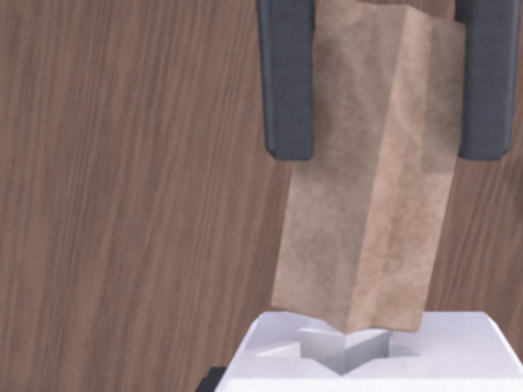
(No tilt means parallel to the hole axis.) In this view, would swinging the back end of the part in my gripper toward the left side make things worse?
No
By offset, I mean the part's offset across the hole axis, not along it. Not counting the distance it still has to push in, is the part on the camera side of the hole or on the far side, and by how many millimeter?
On the camera side, 1.3 mm.
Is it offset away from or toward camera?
Toward
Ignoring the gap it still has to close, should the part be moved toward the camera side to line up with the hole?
No
